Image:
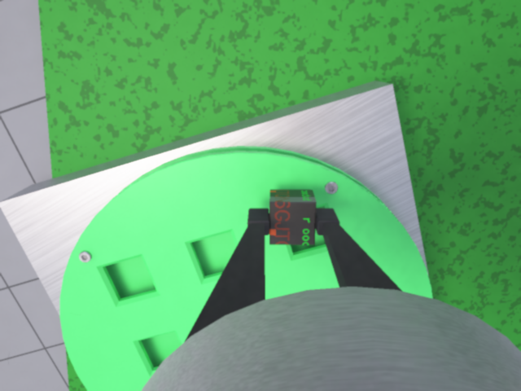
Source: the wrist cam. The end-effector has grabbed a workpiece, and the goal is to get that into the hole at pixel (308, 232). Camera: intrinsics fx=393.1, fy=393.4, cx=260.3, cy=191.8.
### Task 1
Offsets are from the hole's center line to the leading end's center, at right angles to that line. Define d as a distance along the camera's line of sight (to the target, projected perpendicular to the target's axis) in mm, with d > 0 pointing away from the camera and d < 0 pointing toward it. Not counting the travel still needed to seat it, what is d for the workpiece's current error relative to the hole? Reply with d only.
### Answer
-18.5
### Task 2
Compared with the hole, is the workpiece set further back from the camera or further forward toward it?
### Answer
Further forward
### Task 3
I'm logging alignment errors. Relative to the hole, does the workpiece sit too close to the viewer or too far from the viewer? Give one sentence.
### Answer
It sits too close to the viewer.
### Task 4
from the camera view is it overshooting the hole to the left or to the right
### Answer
to the left
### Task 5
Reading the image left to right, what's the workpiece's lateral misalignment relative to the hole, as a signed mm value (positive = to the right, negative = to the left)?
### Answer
-6.4 mm
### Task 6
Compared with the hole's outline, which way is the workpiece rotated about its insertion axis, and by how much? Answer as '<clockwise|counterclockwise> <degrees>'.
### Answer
clockwise 17
